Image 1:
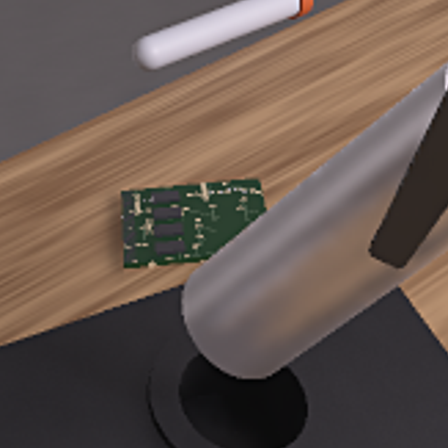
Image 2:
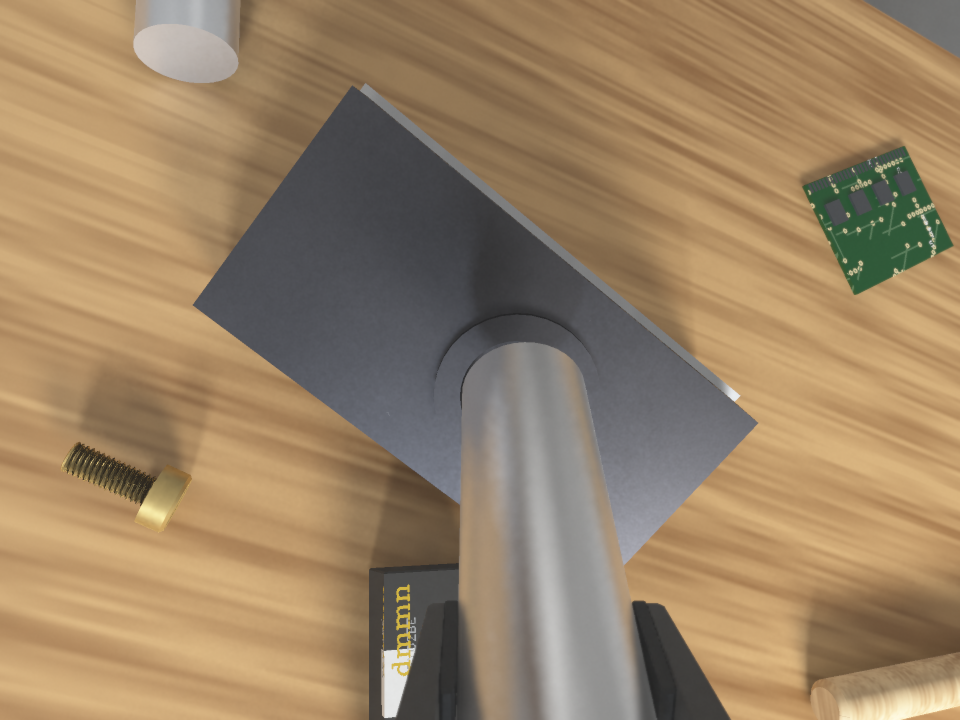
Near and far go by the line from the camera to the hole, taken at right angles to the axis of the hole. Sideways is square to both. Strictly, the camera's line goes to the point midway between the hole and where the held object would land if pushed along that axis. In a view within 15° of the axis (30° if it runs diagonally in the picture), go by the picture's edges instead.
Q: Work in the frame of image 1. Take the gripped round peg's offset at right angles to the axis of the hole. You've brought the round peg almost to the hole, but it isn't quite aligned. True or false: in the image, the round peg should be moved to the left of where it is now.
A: False
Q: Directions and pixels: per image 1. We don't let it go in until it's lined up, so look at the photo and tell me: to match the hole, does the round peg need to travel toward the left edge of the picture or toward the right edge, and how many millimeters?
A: Toward the right edge, 7.6 mm
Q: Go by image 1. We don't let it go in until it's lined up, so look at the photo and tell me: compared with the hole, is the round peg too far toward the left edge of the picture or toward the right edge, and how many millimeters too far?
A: Toward the left edge, 7.6 mm
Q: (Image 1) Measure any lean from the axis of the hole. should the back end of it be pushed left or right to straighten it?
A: left
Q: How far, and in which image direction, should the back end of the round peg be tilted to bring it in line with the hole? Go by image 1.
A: 21° to the left
